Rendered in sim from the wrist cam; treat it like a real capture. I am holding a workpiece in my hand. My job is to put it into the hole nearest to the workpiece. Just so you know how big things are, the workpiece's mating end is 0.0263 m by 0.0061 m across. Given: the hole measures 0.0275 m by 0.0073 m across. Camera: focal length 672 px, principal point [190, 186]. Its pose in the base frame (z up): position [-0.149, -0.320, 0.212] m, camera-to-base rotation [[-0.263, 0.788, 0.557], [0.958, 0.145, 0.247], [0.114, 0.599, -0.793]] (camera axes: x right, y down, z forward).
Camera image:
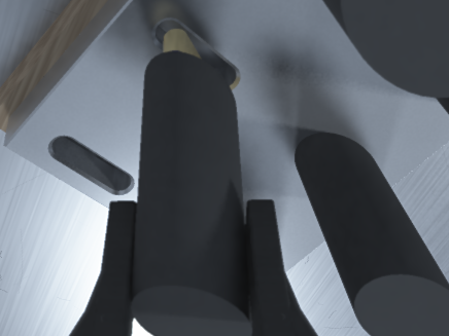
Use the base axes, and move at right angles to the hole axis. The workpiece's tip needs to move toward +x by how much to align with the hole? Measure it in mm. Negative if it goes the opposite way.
-0.3
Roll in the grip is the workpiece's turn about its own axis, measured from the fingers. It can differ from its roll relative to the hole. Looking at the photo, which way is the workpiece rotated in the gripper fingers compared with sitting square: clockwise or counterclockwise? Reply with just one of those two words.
counterclockwise
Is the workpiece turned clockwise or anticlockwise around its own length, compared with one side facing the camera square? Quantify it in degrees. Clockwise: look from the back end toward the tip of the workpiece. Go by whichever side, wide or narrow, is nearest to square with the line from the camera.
anticlockwise, 23°
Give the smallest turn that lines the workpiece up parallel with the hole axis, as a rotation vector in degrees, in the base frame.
[-1, -19, 0]
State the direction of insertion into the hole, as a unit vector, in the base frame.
[0.00, 0.00, -1.00]
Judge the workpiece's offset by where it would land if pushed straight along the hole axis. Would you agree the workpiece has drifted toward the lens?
Yes
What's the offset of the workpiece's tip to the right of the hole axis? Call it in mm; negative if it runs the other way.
-1.9
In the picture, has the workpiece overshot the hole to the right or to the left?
It has overshot to the left.
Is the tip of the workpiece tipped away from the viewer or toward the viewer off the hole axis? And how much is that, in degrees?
toward, 16°
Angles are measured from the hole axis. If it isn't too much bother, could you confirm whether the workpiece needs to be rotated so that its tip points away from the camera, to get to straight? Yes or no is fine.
Yes
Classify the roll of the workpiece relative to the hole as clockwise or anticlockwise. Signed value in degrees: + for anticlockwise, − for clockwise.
-23
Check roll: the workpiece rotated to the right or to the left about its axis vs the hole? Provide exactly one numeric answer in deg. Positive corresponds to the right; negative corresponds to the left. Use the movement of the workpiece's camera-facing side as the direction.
23
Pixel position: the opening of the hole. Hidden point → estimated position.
[197, 56]
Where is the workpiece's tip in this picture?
[191, 62]
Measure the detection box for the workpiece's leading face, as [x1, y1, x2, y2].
[161, 26, 218, 93]
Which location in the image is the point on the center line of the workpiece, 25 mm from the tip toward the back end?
[192, 135]
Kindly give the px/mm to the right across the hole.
3.7
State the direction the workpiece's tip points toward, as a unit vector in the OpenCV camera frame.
[-0.01, -0.82, 0.57]
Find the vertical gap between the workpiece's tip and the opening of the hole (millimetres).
3.3 mm
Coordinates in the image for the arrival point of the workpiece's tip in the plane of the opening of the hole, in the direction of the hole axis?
[190, 56]
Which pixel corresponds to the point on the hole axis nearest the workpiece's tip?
[198, 62]
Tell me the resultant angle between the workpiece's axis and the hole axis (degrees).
19°
